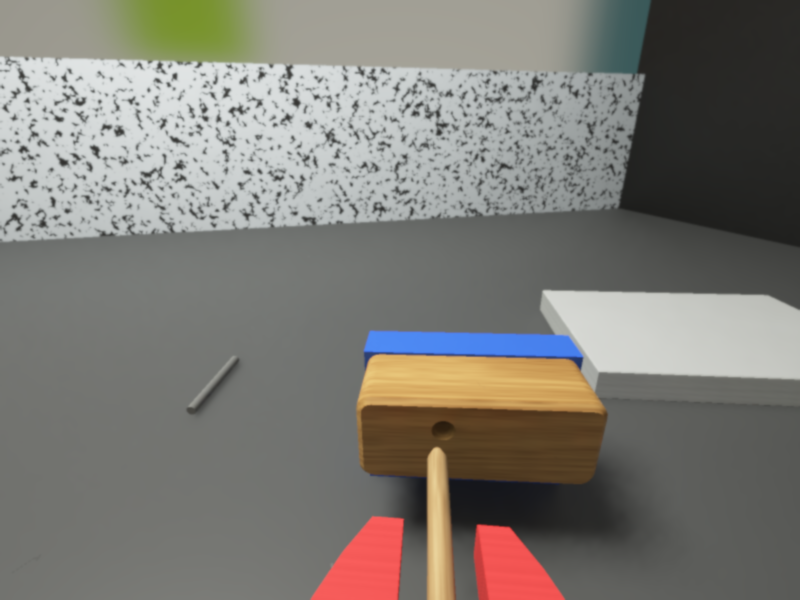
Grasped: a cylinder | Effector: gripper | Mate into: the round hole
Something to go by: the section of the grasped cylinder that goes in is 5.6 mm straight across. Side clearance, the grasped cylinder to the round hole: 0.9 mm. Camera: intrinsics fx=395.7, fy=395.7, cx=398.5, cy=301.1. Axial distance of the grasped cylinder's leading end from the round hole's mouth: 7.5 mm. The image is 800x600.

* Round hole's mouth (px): [443, 430]
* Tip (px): [437, 451]
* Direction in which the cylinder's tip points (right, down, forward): [0.07, -0.30, 0.95]
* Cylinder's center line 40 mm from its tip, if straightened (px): [441, 593]
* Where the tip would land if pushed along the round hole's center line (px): [436, 434]

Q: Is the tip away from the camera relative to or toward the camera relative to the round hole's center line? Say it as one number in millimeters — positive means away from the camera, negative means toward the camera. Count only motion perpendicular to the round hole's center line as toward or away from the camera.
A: +1

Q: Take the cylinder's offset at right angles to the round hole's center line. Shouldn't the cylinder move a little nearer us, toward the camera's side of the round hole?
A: Yes

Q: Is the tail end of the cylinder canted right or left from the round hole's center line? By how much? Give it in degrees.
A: 0.0 degrees

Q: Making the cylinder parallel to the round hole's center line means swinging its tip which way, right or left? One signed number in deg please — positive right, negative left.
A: 0.0

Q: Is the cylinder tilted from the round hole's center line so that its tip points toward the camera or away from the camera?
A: Away
